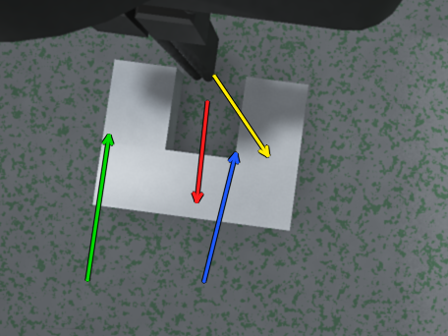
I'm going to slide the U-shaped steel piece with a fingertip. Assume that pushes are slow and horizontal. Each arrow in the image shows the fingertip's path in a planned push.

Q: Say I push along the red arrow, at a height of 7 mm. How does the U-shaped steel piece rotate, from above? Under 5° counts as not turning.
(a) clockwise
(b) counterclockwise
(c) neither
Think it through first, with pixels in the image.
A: The push goes from (207, 101) to (196, 201).
In the image, it goes mostly down.
The center of mass is at (203, 152).
The push's line passes through the center of mass.
Pushing down, through the center of mass, slides it with almost no turn.
Answer: c
